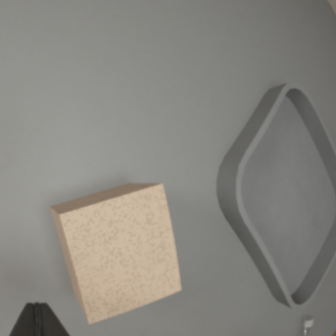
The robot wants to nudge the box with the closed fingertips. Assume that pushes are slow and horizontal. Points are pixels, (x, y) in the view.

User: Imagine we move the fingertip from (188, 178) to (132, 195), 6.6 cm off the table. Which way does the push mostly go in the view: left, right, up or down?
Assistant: left

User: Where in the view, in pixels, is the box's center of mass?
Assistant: (113, 246)

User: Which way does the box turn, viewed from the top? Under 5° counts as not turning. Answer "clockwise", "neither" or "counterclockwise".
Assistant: counterclockwise
